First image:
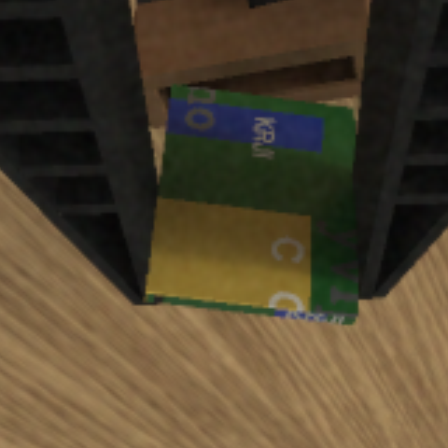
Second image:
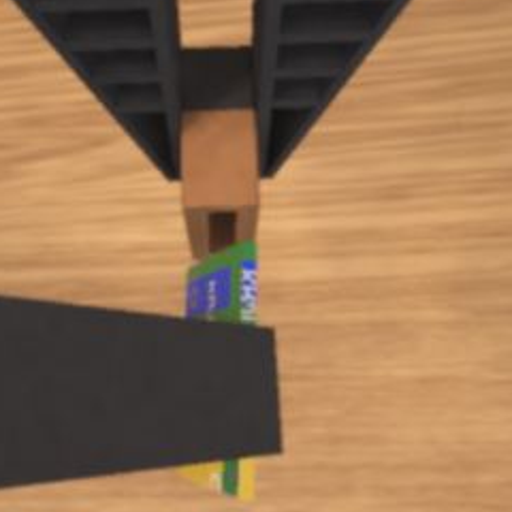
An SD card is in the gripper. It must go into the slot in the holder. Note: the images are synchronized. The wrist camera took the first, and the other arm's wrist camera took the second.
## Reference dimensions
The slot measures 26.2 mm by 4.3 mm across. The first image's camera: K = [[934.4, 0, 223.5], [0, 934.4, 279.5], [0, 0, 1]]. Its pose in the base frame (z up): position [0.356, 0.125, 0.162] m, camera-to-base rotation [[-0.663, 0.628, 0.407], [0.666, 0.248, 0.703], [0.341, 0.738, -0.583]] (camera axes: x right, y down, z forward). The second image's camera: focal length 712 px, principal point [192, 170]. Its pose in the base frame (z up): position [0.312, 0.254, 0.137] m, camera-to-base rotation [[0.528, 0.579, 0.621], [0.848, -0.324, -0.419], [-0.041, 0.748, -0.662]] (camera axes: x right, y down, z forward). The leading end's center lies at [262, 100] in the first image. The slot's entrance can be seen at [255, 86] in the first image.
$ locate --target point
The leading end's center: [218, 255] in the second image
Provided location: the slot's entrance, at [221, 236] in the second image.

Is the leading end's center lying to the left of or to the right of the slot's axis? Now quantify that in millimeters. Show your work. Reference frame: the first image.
Leading end at [262, 100], slot at [255, 86]
Gap along the axis ≈ 3.2 mm
Pushed straight in, it lands at [262, 82]
Its miss has a component of 6.9 px to the right
Scale that way ≈ 7.53 px/mm
Offset = 6.9 / 7.53 = 0.9 mm
Answer: 0.9 mm right
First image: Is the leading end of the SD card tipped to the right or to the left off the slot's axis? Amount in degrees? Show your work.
Leading end at [262, 100]
30 mm back along its center line: [252, 294]
If it were straight, that would be at [265, 300]
The difference has a component of 13.2 px to the left
At about 8.79 px/mm, that's 13.2 / 8.79 = 1.5 mm
Its rear end leans asin(1.5 / 30) = 3° that way, so its leading end points to the right
Answer: 3° right
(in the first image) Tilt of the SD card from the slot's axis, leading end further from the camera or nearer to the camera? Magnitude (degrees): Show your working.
If it were straight, the SD card would be seen about 49° from end-on
It's seen about 46° from end-on
Its rear end leans 49 - 46 = 3° nearer to the camera, so its leading end points further from the camera
Answer: 3° further
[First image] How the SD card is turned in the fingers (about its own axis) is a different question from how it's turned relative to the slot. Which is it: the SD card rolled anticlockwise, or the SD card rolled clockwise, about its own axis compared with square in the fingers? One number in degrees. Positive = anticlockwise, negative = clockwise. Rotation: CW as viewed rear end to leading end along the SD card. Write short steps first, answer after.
Across its leading end, its midline runs from [171, 88] to [352, 112]
Square in the fingers, that would run from [171, 99] to [355, 101]
So it's rolled about 9° clockwise
Answer: -9
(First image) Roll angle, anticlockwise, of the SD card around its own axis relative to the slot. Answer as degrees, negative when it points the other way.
-21
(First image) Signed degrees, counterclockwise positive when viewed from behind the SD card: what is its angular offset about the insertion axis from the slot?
-21
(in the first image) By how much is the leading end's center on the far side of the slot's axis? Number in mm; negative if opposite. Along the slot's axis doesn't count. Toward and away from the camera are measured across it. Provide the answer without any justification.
-0.8
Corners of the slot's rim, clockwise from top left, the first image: [156, 91], [351, 58], [355, 80], [166, 111]
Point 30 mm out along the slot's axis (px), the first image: [257, 279]
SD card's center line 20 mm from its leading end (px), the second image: [214, 394]
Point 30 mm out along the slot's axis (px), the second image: [227, 445]
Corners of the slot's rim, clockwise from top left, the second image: [205, 212], [236, 212], [234, 255], [209, 256]
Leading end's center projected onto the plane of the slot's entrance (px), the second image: [218, 235]
